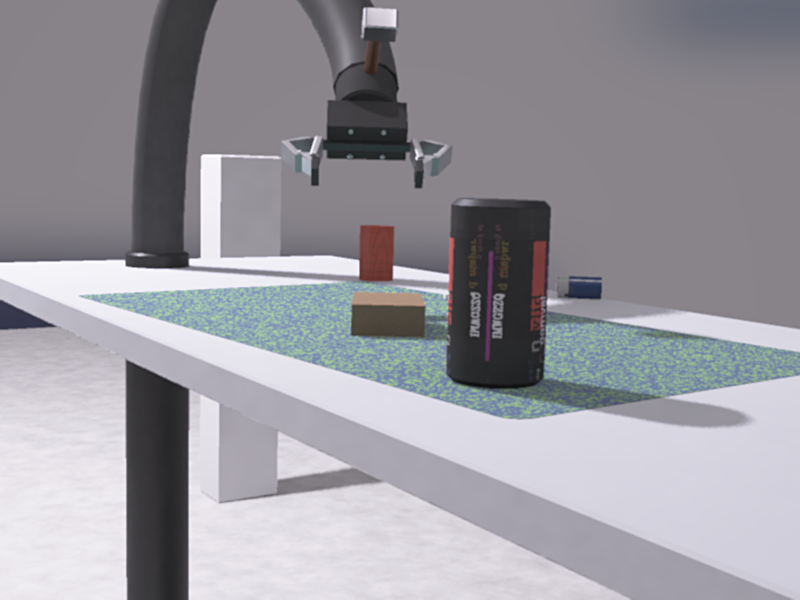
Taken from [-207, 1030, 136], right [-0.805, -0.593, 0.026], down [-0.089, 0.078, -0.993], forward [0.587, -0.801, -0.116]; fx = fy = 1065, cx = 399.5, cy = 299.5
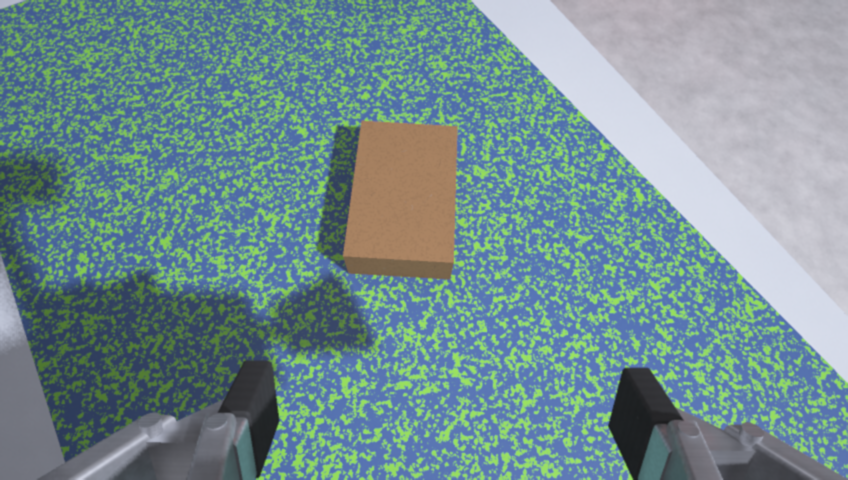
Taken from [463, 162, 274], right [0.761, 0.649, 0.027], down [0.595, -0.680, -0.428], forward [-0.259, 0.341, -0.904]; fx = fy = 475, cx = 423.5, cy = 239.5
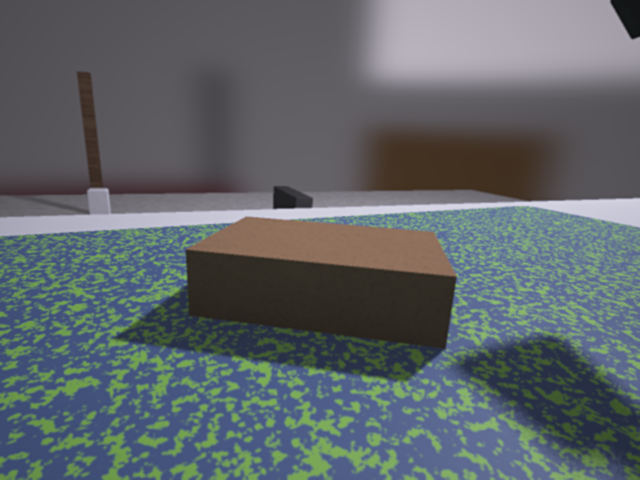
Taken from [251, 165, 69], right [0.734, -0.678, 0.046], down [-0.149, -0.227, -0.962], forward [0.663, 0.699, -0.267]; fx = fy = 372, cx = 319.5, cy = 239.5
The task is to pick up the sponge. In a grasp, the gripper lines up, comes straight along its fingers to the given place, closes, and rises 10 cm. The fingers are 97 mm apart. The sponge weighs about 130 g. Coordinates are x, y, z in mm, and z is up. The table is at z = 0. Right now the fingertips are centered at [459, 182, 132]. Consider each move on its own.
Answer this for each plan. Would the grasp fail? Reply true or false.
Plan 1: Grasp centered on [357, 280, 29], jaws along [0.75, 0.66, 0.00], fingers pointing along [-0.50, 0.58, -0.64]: false
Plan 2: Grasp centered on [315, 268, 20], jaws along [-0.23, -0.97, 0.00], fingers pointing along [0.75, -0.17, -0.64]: true
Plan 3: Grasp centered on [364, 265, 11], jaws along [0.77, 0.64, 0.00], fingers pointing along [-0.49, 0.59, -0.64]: false
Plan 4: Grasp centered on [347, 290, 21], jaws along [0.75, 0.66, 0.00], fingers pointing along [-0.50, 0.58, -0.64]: false
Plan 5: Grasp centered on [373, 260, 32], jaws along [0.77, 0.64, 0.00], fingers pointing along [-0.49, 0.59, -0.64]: false
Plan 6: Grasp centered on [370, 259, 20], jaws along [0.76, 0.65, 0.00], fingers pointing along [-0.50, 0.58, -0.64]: false
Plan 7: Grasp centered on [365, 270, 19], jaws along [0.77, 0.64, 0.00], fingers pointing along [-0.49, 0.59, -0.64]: false
